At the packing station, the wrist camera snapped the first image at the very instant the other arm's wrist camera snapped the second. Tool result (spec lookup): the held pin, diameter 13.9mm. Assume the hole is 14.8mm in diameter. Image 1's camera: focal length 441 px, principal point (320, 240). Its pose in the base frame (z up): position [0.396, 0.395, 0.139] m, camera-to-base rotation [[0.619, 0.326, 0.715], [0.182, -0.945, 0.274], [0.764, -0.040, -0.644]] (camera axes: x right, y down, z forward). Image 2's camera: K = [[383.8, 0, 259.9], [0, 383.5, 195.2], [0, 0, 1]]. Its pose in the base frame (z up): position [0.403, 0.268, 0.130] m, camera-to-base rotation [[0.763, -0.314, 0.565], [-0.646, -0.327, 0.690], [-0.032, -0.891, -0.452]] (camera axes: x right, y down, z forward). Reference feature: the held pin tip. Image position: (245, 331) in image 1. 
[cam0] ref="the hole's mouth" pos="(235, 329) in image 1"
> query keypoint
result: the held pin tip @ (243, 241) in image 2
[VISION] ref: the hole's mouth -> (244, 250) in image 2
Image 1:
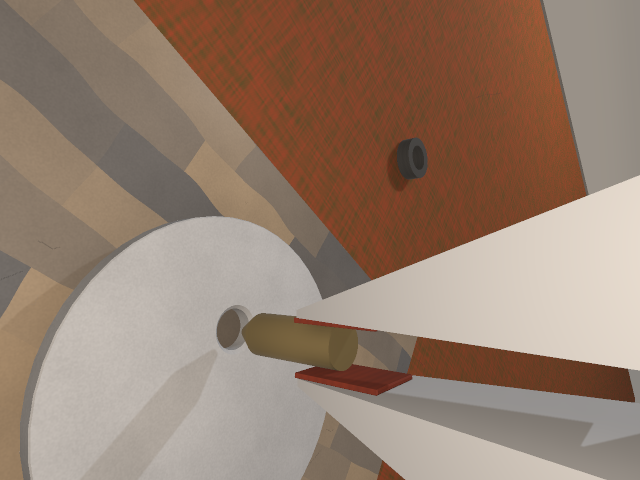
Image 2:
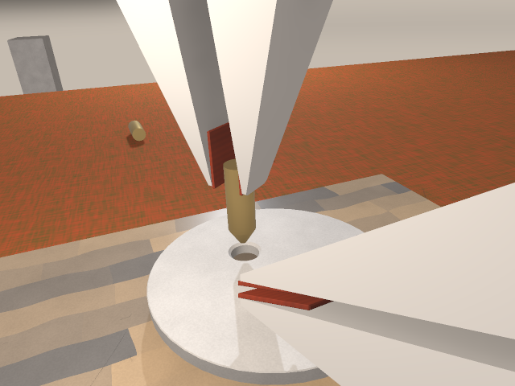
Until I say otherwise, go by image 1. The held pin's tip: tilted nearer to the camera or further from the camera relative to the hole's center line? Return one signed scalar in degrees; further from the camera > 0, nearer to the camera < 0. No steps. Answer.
0

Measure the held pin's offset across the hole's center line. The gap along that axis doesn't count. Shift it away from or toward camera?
Away

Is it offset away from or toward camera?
Toward
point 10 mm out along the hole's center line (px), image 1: (254, 332)
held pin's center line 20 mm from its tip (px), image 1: (286, 337)
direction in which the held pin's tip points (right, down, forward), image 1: [-0.76, 0.04, 0.64]
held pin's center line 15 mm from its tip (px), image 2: (241, 216)
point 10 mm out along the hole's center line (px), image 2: (244, 234)
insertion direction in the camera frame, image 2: [0.03, 0.89, 0.45]
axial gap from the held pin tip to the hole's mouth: 6.6 mm
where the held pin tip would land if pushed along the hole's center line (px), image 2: (243, 252)
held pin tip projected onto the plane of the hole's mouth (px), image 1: (233, 329)

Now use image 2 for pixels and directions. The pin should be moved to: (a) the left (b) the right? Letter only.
b

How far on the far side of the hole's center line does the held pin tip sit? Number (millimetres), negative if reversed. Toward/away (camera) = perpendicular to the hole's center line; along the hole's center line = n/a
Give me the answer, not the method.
-1.0
